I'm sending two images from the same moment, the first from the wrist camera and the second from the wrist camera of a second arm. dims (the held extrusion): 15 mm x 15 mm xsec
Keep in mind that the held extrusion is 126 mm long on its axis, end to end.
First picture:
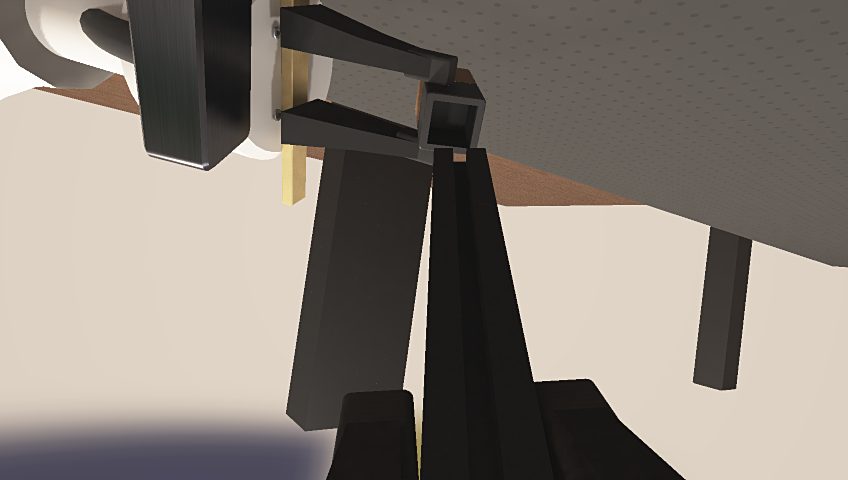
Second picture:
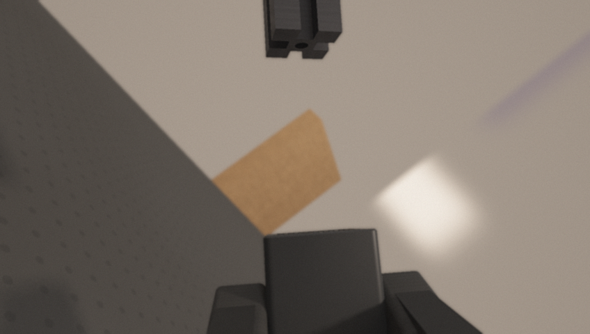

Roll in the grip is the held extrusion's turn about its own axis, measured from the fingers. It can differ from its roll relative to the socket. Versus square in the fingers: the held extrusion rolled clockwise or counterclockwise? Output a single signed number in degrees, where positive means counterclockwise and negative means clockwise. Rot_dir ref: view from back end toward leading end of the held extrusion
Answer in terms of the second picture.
0

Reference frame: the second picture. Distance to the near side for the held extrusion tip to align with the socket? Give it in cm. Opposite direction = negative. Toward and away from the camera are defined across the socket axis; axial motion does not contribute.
-0.21

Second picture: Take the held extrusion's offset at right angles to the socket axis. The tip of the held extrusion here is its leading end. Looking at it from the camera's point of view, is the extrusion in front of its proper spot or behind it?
front

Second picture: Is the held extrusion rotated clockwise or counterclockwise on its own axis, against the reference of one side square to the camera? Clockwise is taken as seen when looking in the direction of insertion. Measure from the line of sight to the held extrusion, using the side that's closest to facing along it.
Counterclockwise

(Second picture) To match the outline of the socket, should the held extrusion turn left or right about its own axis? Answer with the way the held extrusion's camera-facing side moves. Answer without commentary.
Left

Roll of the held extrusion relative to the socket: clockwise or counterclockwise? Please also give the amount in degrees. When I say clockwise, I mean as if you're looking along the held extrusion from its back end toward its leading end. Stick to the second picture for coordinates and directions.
Counterclockwise, 9°

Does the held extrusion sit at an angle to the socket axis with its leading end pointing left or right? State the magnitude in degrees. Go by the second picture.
Left, 1°

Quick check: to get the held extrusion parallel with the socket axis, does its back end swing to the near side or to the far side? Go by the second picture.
Far side

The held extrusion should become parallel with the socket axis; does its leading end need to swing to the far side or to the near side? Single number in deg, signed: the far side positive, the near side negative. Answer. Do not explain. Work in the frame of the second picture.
-5
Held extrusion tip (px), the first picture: [458, 171]
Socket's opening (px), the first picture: [452, 125]
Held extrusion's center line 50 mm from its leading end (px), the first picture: [465, 265]
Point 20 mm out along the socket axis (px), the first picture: [457, 144]
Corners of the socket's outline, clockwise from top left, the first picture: [433, 100], [478, 106], [469, 148], [426, 143]
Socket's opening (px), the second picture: [314, 231]
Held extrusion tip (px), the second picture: [301, 45]
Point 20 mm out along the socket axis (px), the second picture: [307, 143]
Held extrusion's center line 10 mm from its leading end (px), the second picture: [298, 5]
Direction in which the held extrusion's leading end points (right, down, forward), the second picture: [0.06, 0.99, -0.09]
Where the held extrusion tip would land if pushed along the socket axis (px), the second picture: [315, 231]
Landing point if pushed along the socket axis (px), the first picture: [446, 124]
